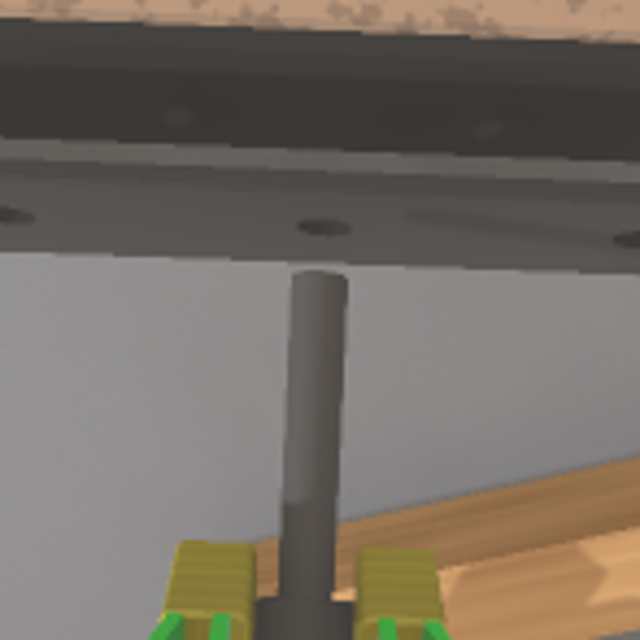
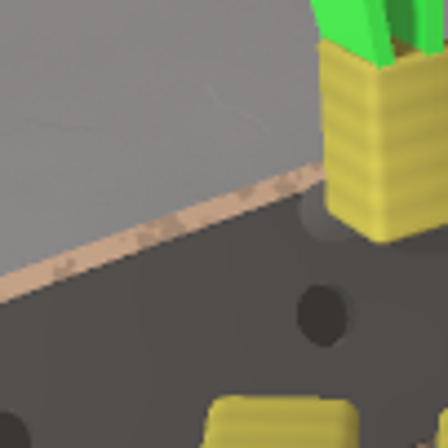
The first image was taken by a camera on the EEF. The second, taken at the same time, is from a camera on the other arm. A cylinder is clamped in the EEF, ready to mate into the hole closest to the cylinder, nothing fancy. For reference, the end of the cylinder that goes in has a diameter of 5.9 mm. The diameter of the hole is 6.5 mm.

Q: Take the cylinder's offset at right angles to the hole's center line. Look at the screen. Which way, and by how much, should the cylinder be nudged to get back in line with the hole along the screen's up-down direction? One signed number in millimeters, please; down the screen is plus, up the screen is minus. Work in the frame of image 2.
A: +10 mm
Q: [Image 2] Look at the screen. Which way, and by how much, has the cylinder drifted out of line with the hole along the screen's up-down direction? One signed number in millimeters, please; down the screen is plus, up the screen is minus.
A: -10 mm
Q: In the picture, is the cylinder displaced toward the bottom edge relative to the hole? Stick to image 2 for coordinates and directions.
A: No
